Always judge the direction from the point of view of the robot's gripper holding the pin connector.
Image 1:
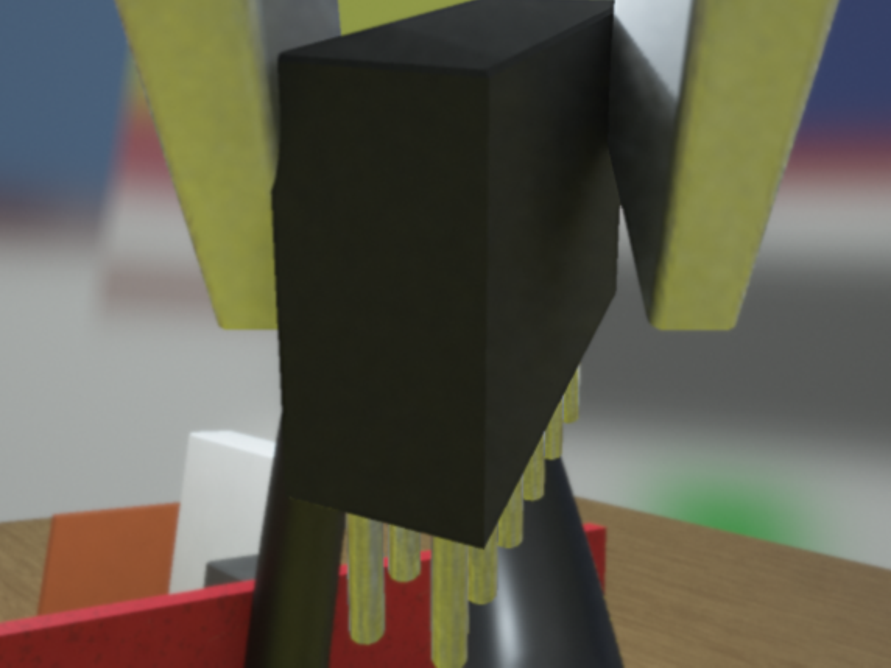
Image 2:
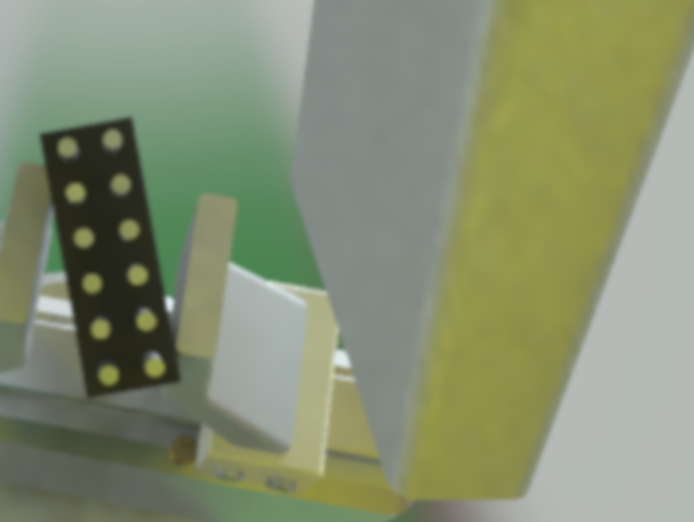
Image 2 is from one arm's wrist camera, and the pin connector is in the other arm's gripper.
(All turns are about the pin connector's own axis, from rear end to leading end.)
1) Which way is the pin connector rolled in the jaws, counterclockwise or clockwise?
clockwise
